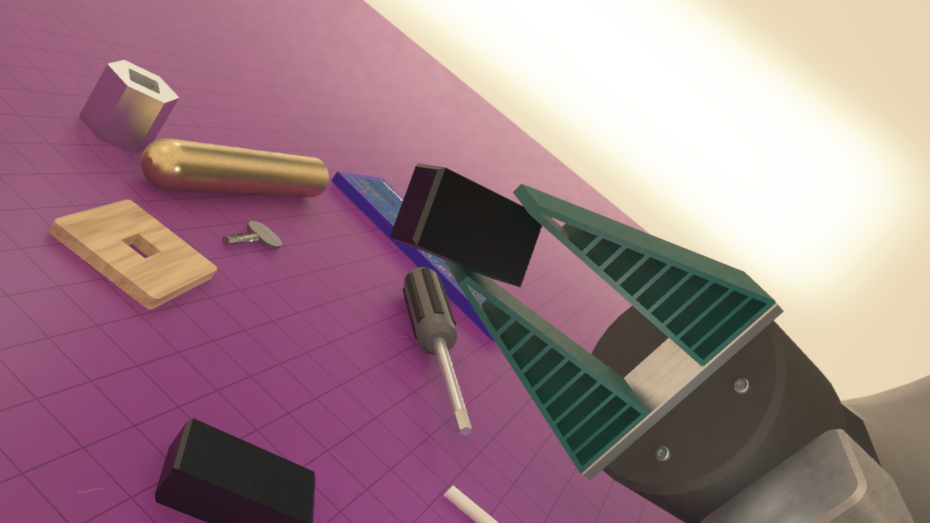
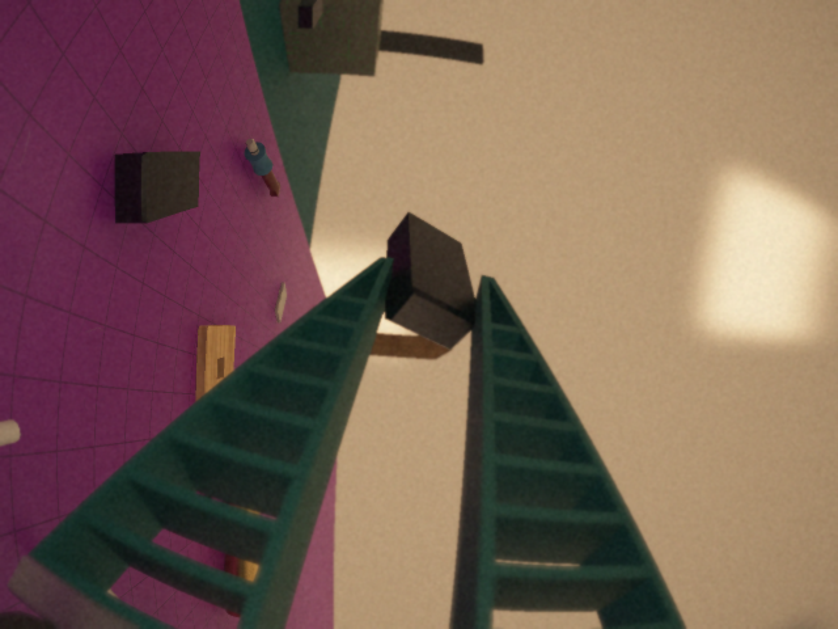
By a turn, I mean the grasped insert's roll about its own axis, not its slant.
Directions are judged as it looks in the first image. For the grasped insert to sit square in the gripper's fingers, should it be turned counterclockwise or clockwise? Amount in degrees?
28 deg clockwise
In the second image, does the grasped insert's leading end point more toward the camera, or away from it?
away
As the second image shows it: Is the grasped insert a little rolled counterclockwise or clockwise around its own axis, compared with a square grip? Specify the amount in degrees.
28 deg clockwise
